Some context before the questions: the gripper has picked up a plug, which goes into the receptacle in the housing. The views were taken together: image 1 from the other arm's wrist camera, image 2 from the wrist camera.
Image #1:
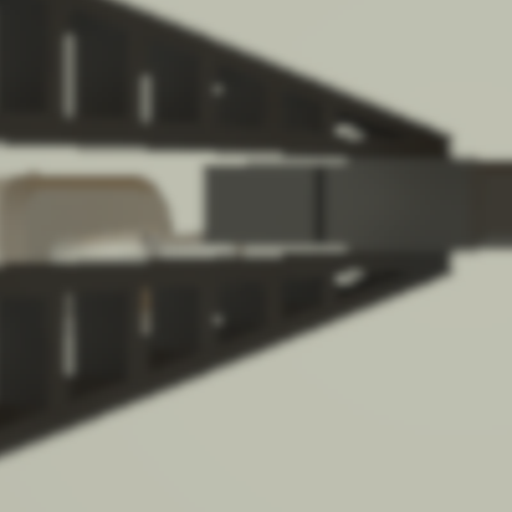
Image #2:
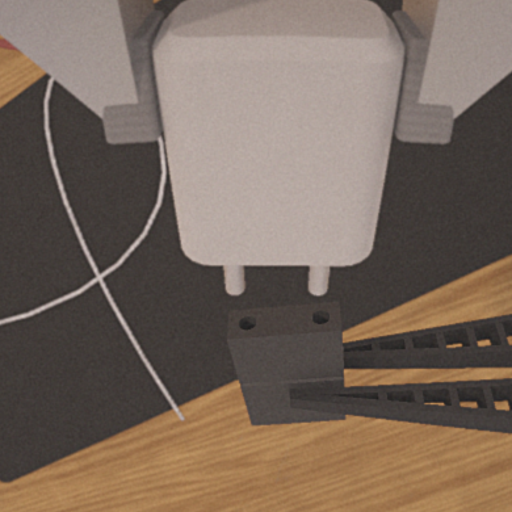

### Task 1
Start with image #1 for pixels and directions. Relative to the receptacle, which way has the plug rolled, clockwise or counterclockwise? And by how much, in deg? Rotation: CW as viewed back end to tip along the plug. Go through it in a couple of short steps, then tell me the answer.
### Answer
Across its tip, its midline runs from (196, 228) to (199, 258)
Matched to the receptacle, that would run from (196, 228) to (198, 258)
So it's rolled about 0°
So: 0°

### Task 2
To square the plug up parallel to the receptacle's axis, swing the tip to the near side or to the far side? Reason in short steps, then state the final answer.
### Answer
Tip at (197, 243)
30 mm back along its center line: (47, 258)
If it were straight, that would be at (64, 239)
The difference has a component of 18.6 px to the near side
At about 5.06 px/mm, that's 18.6 / 5.06 = 3.7 mm
Its back end leans asin(3.7 / 30) = 7° that way, so its tip points to the far side
So: near side
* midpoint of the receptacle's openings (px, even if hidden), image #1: (282, 204)
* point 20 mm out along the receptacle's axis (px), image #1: (179, 204)
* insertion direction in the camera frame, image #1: [0.81, 0.00, -0.59]
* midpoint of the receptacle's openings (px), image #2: (283, 320)
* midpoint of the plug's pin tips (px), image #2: (276, 289)
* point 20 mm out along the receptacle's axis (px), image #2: (274, 261)
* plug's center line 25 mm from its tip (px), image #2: (277, 206)
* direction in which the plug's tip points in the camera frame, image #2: [-0.01, 0.57, 0.82]
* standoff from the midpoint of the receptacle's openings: 16.2 mm
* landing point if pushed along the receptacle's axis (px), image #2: (284, 335)
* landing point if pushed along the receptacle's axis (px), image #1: (282, 245)

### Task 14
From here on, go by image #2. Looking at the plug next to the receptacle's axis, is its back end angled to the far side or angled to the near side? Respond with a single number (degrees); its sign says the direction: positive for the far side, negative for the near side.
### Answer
-6

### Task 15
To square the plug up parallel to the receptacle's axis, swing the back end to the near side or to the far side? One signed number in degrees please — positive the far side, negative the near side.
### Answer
6
